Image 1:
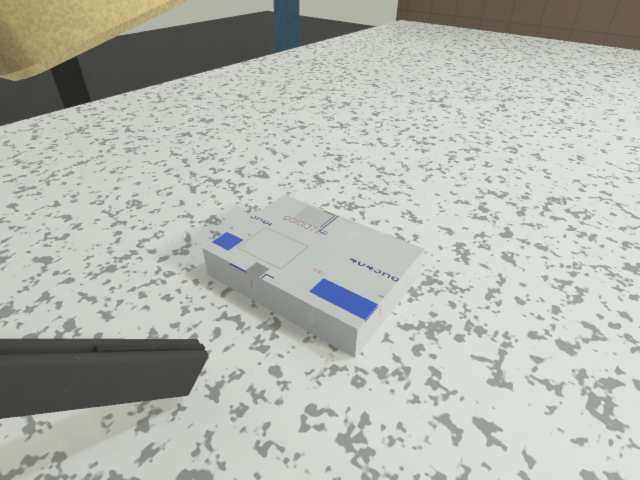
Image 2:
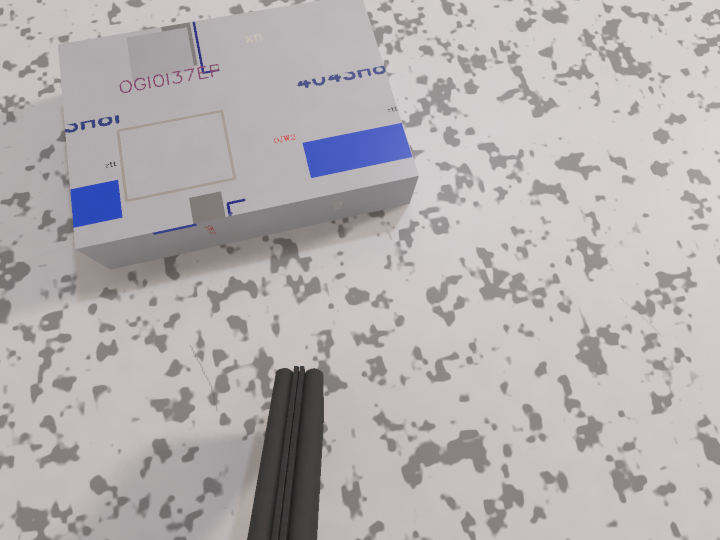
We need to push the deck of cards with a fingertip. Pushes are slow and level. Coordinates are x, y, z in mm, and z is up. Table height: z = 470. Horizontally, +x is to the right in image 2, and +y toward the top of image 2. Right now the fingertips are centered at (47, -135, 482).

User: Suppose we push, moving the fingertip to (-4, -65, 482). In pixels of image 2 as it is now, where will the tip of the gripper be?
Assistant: (127, 131)

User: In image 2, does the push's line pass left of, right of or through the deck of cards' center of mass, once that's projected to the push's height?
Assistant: Left of it

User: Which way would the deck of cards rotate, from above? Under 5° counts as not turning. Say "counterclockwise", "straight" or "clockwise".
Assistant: clockwise

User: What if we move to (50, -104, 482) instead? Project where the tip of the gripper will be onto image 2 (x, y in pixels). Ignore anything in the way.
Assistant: (316, 265)

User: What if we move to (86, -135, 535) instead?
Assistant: (564, 382)
